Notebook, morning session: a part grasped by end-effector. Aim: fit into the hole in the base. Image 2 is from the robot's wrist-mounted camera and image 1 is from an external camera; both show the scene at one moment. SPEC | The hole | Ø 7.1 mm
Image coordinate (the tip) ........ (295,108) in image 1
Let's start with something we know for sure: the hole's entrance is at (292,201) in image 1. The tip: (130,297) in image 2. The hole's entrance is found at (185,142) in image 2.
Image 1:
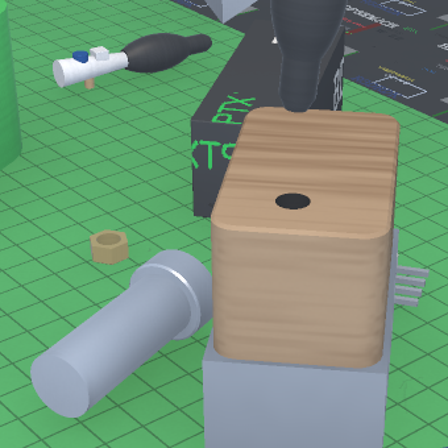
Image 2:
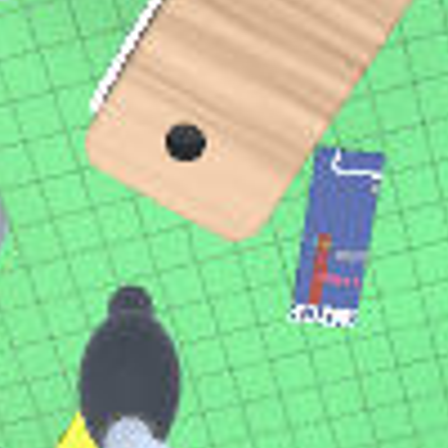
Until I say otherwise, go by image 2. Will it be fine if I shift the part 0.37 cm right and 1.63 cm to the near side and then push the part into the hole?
No. Tilt the part's rear end 5.8° left, pivoting on its tip. Then make that move, and slide it straight in.
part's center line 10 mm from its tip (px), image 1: (302,53)
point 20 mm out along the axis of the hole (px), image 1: (294,107)
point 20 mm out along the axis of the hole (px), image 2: (178,185)
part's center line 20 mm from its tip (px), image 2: (129,370)
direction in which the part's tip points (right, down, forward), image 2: [-0.10, -0.28, 0.95]
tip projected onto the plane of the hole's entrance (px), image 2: (147,224)
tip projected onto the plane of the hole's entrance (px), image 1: (293,242)
